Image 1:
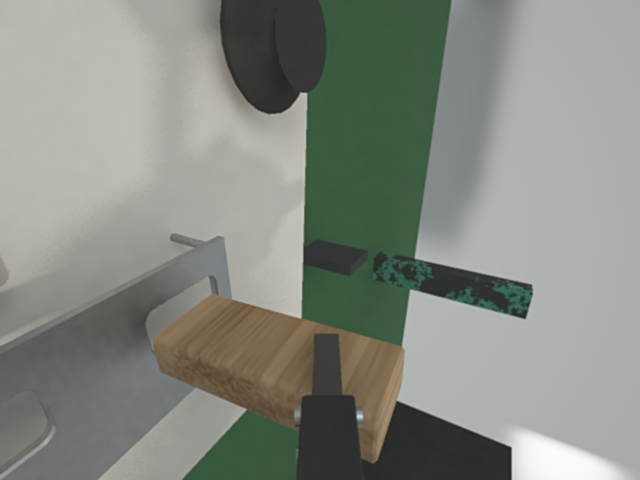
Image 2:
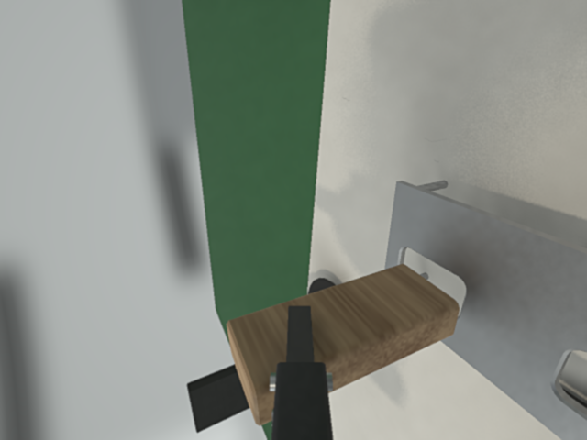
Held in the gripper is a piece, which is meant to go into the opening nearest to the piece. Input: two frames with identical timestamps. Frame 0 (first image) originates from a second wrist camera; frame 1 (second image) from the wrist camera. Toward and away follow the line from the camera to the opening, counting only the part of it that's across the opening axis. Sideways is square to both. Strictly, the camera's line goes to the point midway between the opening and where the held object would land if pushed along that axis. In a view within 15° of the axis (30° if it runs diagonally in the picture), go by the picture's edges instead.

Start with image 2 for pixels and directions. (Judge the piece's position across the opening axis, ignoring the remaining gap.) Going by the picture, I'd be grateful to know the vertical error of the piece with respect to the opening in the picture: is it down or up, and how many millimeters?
Down, 7.0 mm

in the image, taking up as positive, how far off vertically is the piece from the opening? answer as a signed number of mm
-7.0 mm

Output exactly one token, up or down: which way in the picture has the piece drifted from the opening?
down

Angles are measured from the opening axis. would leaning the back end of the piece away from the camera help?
no

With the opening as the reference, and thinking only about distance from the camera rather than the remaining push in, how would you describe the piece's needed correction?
Further from the camera

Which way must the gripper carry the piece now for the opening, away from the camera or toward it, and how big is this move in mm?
Away from the camera, 6.1 mm.

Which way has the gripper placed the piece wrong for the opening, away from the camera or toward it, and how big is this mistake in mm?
Toward the camera, 6.1 mm.
